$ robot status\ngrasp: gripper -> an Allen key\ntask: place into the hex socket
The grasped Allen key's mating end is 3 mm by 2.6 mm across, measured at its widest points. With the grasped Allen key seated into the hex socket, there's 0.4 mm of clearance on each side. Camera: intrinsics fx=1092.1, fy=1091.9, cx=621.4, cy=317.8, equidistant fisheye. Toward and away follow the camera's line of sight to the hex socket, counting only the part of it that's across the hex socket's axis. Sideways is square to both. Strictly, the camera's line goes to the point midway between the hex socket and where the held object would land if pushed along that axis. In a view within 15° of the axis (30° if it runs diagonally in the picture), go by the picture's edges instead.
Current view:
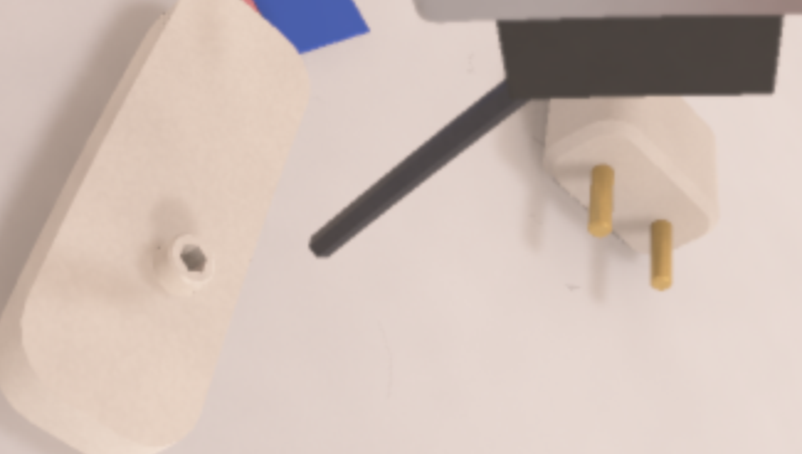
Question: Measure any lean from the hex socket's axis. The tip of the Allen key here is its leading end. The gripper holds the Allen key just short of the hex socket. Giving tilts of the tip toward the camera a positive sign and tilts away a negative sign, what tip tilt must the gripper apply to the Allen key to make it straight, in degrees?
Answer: +2.7°
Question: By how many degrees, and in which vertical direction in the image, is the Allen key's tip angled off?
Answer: 5.7° down
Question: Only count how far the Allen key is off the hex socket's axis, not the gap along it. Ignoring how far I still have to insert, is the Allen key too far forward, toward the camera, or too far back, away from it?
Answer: It's too far back.
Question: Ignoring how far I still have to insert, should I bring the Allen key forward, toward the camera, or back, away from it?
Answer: I should bring it forward.
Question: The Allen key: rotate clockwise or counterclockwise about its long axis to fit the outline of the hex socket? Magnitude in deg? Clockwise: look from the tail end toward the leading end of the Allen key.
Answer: Can't tell exactly from this view: somewhere between 30.0° clockwise and 0.0°. A closer look or another angle would help.
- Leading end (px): (318, 248)
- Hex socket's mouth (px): (193, 257)
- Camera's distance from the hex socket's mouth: 12.7 cm
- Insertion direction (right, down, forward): [-0.80, 0.35, 0.50]
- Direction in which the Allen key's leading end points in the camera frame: [-0.73, 0.41, 0.56]
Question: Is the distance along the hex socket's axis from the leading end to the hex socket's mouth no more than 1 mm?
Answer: No
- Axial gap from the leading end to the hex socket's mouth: 14 mm
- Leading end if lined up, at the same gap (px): (266, 206)
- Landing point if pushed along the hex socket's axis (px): (242, 295)
